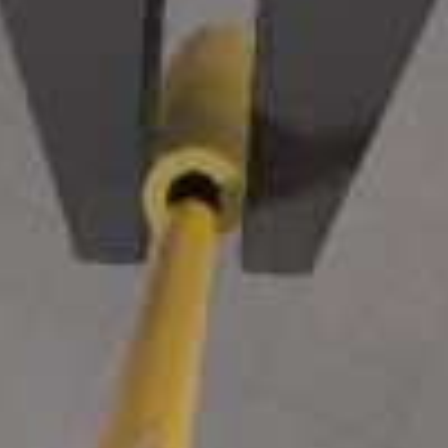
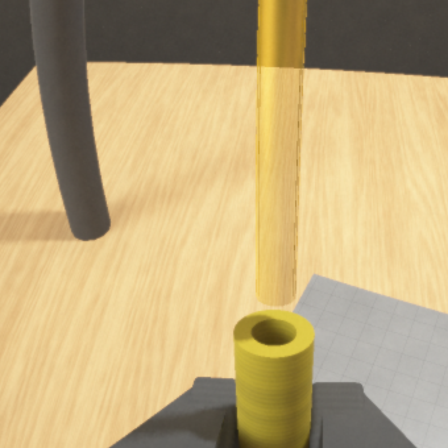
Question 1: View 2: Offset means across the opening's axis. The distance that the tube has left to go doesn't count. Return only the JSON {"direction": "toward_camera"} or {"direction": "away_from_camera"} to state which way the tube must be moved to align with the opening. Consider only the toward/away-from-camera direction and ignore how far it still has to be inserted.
{"direction": "toward_camera"}
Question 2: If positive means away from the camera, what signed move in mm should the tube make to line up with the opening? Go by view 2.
-2 mm
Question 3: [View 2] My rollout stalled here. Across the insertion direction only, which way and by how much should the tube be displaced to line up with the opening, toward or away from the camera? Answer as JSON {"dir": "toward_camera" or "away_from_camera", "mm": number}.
{"dir": "toward_camera", "mm": 2}
